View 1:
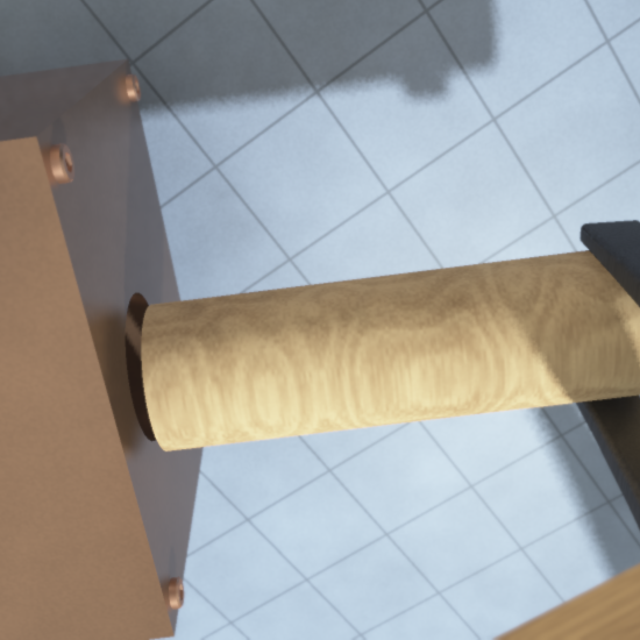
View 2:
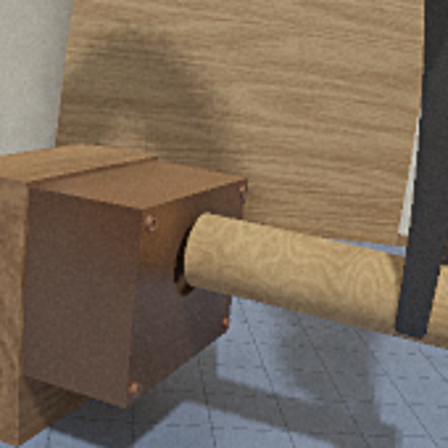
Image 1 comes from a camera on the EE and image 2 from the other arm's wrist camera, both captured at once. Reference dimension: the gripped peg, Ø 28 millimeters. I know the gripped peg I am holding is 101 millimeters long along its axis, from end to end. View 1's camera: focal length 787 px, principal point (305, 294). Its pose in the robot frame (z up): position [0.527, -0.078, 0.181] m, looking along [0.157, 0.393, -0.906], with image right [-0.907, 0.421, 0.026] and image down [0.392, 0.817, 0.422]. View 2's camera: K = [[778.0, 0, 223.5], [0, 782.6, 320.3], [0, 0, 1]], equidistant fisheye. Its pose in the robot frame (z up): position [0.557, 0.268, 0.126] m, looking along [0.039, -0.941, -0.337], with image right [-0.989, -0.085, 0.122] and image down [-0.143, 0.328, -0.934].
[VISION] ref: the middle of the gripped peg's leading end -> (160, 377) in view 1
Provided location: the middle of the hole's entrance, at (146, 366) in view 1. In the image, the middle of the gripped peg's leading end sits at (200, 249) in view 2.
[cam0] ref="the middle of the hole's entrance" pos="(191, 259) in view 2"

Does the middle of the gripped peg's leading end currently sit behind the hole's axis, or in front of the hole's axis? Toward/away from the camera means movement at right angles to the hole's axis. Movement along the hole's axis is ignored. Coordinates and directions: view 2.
in front

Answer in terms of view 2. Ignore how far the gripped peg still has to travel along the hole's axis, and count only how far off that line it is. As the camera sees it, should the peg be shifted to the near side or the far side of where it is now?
the far side
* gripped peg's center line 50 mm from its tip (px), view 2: (326, 279)
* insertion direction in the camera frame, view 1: [-0.99, 0.13, 0.03]
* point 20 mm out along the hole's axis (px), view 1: (247, 353)

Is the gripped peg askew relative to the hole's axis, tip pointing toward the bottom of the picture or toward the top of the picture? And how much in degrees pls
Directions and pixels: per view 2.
up, 0.1 degrees
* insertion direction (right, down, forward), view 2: [-0.92, -0.24, 0.32]
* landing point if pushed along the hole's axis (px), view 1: (143, 379)
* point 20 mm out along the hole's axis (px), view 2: (239, 270)
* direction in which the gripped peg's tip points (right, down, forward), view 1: [-0.99, 0.12, 0.03]
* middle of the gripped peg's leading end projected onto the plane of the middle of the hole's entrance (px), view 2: (192, 247)
